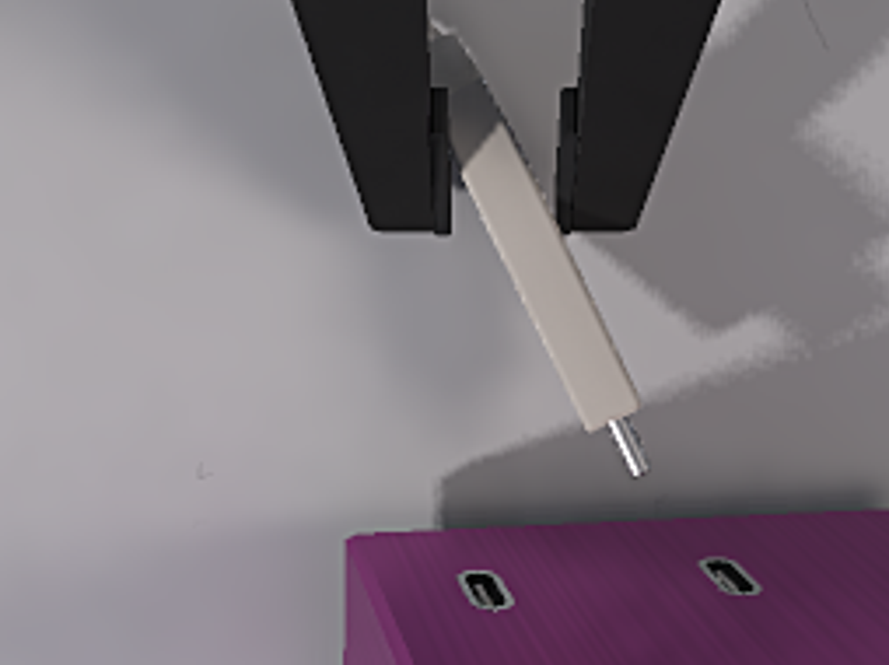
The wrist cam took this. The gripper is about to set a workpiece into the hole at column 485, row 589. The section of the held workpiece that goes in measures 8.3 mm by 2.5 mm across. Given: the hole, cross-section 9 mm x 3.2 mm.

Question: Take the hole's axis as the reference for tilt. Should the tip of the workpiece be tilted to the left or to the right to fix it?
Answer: The tip should be tilted to the left.
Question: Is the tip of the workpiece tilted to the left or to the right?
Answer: The tip is tilted to the right.
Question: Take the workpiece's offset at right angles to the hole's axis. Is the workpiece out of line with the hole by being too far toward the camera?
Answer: No
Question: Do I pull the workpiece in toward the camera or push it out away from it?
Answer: Pull it in toward the camera, 13.2 mm.
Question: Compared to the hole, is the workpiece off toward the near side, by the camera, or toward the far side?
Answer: Toward the far side, 13.2 mm.
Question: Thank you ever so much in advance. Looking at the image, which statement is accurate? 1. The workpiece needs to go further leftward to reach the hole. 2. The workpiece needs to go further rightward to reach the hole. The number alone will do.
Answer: 1
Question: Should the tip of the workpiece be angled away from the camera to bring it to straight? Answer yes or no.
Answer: yes
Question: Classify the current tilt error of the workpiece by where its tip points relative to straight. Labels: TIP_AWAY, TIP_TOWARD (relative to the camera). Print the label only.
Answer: TIP_TOWARD
